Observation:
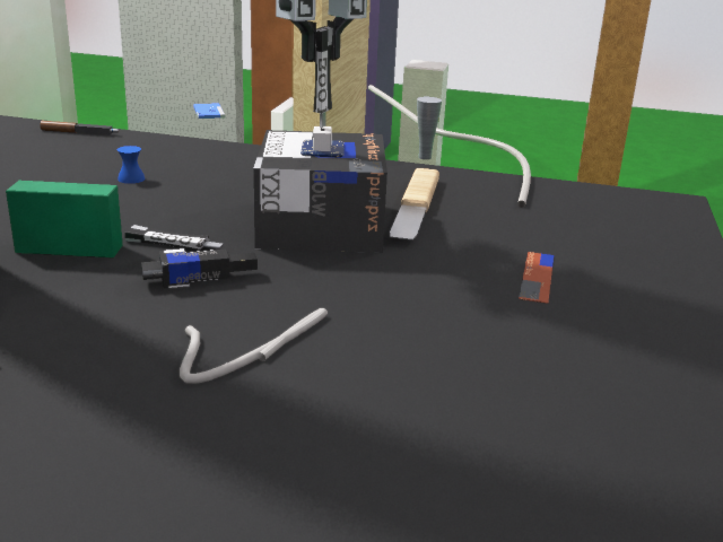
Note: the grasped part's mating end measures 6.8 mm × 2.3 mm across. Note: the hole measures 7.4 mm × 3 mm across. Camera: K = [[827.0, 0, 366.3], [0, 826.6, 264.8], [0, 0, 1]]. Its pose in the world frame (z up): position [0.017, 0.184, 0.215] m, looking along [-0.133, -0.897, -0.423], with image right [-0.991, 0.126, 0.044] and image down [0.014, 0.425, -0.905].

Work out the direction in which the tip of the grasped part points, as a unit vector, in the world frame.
[-0.02, -0.06, -1.00]

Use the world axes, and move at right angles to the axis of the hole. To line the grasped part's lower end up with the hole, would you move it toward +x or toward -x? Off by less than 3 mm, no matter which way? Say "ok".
ok

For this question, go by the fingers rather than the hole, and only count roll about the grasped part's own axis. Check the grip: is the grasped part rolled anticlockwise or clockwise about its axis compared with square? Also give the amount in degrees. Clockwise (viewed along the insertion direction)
Unclear from this view: somewhere between 3 degrees clockwise and 54 degrees anticlockwise. A closer look or another angle would help.

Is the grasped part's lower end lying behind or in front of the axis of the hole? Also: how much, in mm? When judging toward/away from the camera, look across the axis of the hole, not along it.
Hard to tell from this view: somewhere between 8.0 mm in front and 5.0 mm behind. I'd look again from closer, or from another side.

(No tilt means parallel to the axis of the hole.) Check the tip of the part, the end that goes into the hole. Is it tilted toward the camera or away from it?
Away from it

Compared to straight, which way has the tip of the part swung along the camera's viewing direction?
Away from the camera

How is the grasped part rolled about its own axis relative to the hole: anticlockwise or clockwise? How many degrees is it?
Can't tell exactly from this view: probably between 73 degrees clockwise and 16 degrees clockwise. I'd look again from closer, or from another side.

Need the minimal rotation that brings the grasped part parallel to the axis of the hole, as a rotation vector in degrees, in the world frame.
[4, -1, 0]

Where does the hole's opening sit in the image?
(322,129)

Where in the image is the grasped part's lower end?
(322,126)

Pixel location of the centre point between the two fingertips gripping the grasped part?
(320,60)

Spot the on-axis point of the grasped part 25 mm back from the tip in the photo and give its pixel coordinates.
(322,93)

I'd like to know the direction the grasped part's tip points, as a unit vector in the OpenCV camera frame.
[-0.03, 0.88, 0.48]

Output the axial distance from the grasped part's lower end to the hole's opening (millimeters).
1.5

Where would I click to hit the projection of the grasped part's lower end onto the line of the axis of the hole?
(322,127)

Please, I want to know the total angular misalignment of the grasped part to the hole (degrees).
4
